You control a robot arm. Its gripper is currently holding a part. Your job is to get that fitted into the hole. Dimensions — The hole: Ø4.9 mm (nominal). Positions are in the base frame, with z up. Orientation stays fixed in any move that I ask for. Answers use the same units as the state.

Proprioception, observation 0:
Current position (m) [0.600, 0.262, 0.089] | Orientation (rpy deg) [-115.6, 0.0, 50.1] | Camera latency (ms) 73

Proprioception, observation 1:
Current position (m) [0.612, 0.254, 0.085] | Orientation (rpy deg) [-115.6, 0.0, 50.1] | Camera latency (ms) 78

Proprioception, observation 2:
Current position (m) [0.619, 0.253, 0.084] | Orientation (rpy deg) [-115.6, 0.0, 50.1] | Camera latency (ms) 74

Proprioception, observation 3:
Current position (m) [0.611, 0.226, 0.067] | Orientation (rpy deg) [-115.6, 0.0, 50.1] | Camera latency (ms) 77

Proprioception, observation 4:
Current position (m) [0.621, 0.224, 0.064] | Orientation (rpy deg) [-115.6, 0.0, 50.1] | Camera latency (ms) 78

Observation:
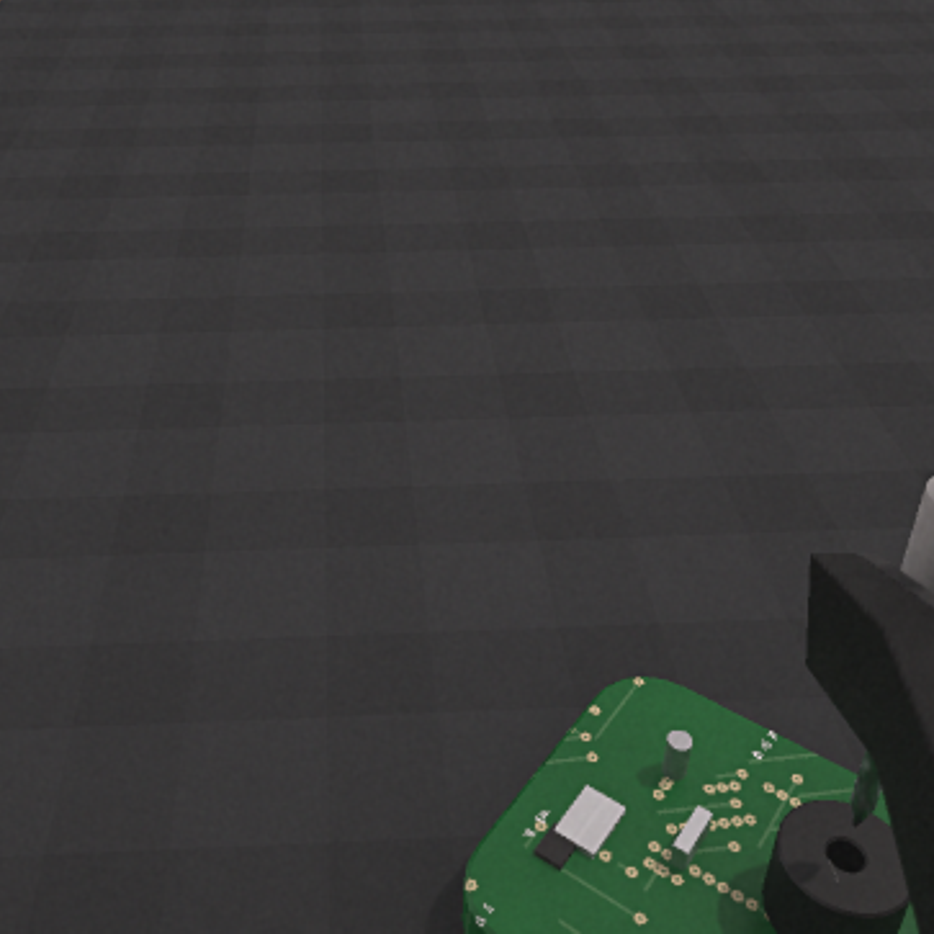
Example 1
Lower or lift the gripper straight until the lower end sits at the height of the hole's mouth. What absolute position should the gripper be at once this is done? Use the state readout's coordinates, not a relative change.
[0.621, 0.224, 0.057]
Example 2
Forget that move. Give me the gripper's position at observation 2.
[0.619, 0.253, 0.084]
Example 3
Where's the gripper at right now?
[0.621, 0.224, 0.064]
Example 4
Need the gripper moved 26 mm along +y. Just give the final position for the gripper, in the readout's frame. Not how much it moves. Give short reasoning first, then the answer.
Now at [0.621, 0.224, 0.064]
Move by [0.000, 0.026, 0.000]
x: 0.621 + 0.000 = 0.621
y: 0.224 + 0.026 = 0.250
z: 0.064 + 0.000 = 0.064
So: [0.621, 0.250, 0.064]
